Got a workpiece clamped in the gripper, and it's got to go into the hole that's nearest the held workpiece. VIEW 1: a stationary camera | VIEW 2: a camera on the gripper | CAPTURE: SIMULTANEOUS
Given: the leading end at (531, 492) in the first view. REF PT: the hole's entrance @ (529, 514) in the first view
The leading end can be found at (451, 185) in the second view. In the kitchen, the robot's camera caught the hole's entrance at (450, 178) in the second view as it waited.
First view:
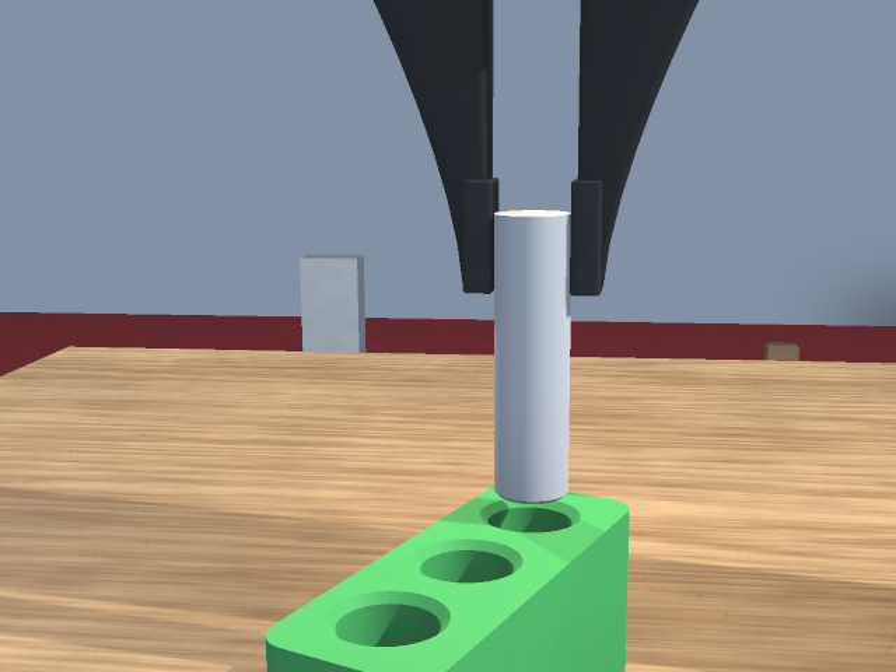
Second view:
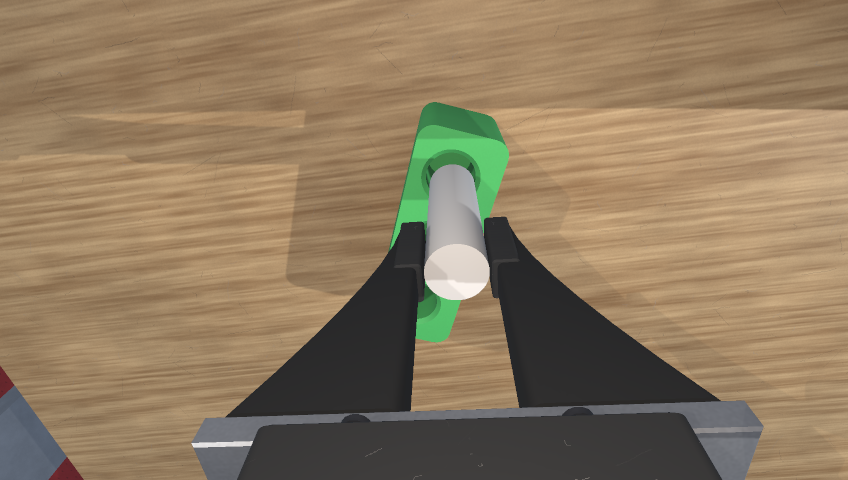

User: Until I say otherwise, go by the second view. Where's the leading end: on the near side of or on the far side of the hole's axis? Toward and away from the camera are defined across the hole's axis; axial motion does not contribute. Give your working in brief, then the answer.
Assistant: The second view: leading end at (451, 185), hole at (450, 178)
The first view: leading end at (531, 492), hole at (529, 514)
Let g be the gap along the axis, d the offset away from the second view's camera, and s the offset to the right in the second view
s ≈ 0.3 mm
In the second view it looks 2.8 mm out along the axis: 0.34 g + 0.94 d = 2.8
In the first view it looks 5.4 mm out along the axis: 0.94 g - 0.34 d - 0.04 s = 5.4
Solving: g = 6.0 mm, d = 0.8 mm
Answer: Far side
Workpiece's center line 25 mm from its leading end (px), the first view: (531, 397)
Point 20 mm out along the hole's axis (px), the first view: (530, 438)
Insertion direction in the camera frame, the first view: [0.01, 0.98, 0.19]
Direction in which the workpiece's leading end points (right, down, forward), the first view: [0.01, 0.98, 0.19]
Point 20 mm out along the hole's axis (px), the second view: (451, 195)
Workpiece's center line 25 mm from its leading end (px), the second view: (453, 208)
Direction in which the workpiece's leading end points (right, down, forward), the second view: [0.03, -0.46, 0.89]
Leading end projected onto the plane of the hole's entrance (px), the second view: (451, 180)
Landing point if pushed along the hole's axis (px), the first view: (530, 515)
